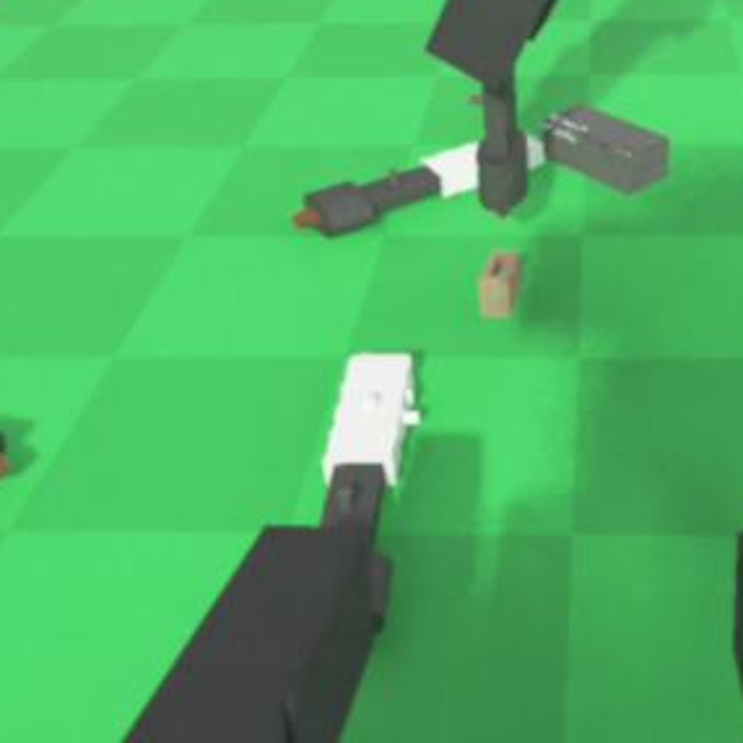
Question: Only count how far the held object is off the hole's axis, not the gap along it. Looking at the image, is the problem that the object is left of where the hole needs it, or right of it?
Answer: It's right of it.
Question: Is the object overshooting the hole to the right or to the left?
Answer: right
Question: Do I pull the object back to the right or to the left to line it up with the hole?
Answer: left
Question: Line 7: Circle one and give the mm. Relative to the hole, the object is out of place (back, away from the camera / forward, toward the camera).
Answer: Back, away from the camera, 6.1 mm
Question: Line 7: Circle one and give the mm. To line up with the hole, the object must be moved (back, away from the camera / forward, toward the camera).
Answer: Forward, toward the camera, 6.1 mm
